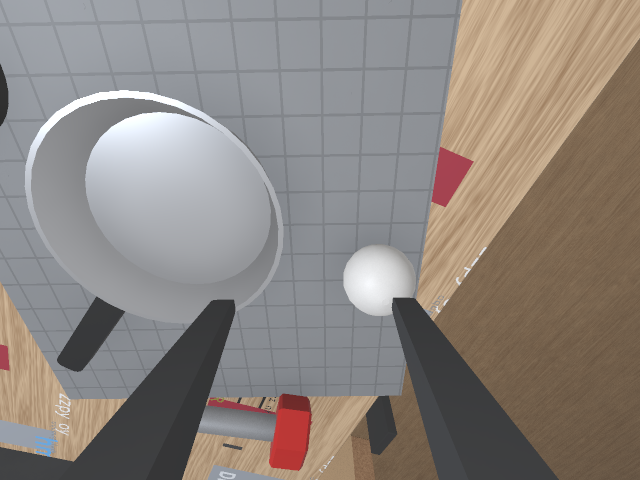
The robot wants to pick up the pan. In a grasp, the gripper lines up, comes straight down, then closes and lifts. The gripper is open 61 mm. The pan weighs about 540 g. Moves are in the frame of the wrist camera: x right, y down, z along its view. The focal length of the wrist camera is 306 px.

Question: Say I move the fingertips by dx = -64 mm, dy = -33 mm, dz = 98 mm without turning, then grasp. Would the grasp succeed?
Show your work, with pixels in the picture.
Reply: Open fingertips: [182, 228] and [268, 227]
Their height above the table: 25 mm
Way in: a finger hits the pan at [277, 239].
Answer: No

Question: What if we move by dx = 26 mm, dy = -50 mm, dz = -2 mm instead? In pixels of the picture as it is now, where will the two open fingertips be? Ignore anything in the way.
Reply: [301, 173] and [461, 171]

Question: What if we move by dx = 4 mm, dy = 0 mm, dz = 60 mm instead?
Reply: [269, 282] and [374, 281]

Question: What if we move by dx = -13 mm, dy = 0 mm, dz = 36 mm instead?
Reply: [229, 289] and [350, 288]

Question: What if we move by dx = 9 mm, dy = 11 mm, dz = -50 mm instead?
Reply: [211, 402] and [484, 399]
